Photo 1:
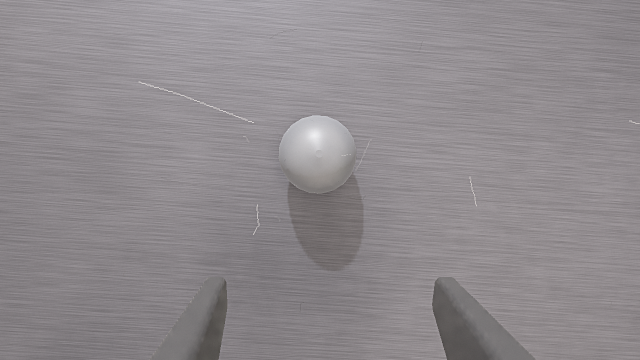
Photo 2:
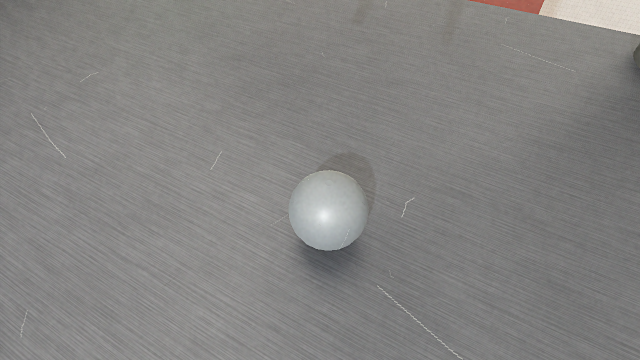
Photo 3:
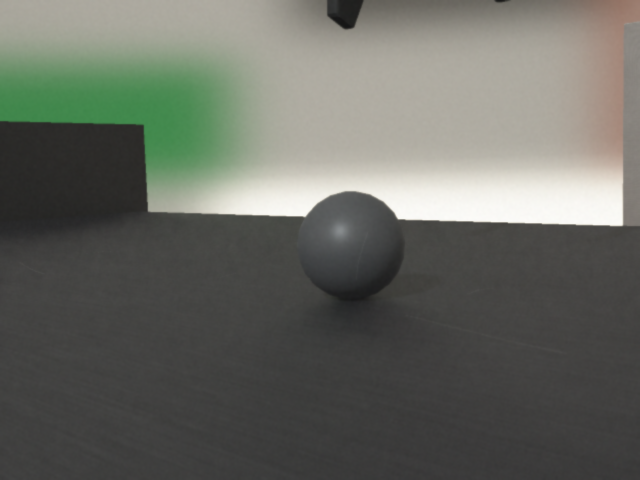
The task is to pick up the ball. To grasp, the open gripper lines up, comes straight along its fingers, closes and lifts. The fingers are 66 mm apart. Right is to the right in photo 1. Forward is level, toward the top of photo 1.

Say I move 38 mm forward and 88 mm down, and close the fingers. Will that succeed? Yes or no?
Yes

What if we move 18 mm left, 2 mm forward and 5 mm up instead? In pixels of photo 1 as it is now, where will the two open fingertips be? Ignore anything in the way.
(166, 292) and (381, 292)
